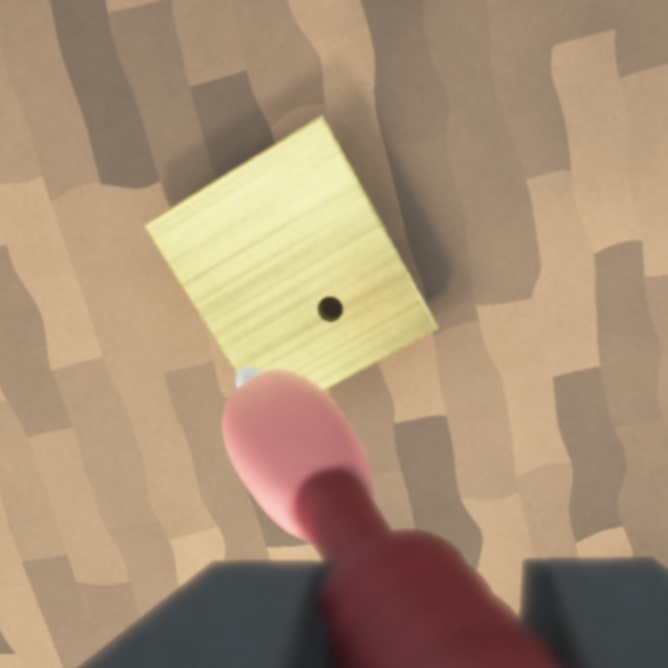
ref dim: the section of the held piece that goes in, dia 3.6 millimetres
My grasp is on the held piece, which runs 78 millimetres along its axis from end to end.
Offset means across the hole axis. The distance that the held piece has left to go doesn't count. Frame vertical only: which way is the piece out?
Toward the bottom
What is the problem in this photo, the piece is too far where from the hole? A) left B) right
A
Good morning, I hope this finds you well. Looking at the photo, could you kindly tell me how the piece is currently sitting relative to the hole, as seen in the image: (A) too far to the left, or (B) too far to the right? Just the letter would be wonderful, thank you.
A
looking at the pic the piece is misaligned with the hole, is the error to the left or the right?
to the left
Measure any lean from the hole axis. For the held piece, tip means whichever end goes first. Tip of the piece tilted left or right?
Left
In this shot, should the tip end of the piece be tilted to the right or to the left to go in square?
It should be tilted to the right.
